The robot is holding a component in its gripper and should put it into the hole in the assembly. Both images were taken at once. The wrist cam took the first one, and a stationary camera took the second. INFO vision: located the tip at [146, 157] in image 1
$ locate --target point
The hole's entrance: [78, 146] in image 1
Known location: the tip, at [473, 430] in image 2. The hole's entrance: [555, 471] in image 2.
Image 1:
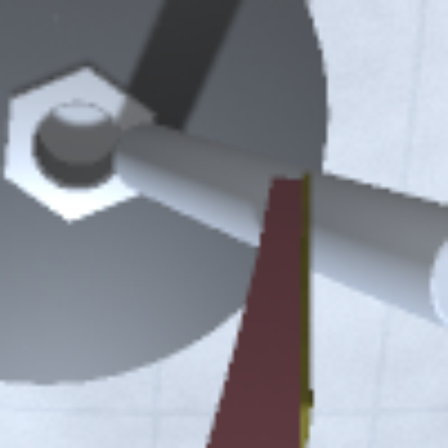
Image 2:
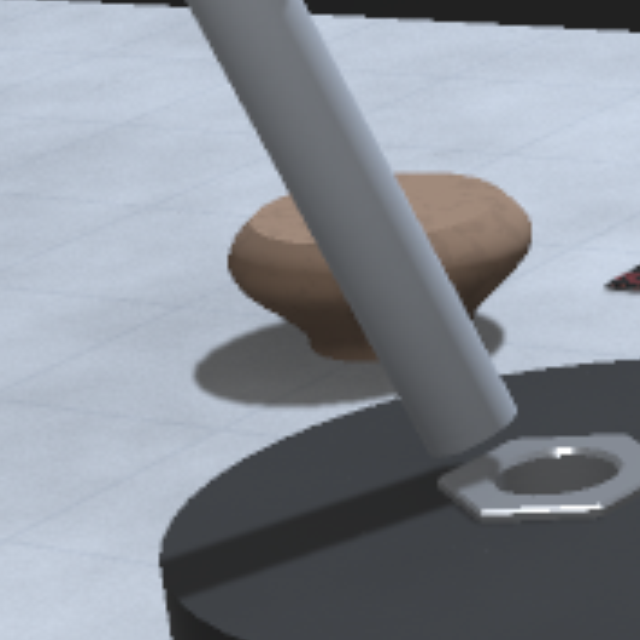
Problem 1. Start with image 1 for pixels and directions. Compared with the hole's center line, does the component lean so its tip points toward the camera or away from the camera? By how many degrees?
away, 10.6°

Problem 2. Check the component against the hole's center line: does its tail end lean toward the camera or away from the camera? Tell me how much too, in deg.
toward, 10.6°

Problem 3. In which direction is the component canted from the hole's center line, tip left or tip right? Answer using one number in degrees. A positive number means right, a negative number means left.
-17.6
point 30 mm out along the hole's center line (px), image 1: [75, 220]
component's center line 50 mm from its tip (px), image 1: [296, 212]
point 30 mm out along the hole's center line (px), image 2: [525, 199]
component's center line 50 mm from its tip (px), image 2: [254, 19]
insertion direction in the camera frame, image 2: [0.09, 0.92, 0.38]
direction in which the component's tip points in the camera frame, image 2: [0.43, 0.83, 0.36]
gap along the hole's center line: 3.4 mm
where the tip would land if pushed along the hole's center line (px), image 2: [476, 460]
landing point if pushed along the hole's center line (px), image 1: [145, 150]
